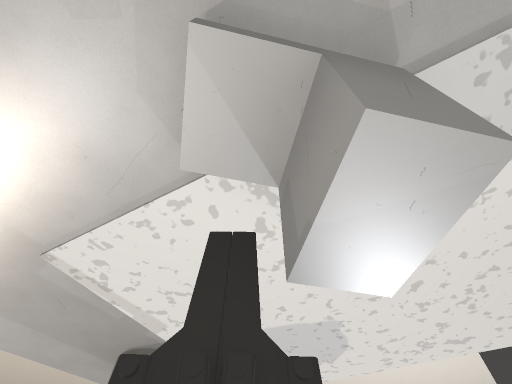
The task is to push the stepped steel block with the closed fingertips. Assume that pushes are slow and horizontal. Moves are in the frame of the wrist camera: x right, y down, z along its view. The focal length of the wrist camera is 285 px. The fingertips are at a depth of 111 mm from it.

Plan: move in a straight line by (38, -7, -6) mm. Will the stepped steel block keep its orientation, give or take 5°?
No

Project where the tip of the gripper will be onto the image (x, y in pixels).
(336, 234)

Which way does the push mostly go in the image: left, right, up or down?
right

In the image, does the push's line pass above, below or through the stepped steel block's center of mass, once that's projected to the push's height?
Below it

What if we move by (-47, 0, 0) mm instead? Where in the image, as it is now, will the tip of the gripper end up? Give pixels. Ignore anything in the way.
(112, 251)

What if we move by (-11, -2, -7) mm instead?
(202, 250)

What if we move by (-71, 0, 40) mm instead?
(106, 235)
